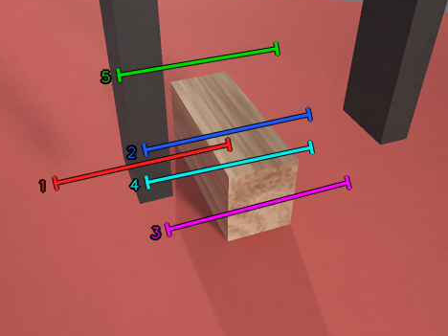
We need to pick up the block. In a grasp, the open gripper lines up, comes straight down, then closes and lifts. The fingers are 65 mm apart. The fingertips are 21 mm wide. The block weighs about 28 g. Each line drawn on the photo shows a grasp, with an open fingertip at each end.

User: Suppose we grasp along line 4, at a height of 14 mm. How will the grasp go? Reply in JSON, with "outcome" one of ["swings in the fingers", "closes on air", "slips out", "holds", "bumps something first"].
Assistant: {"outcome": "holds"}
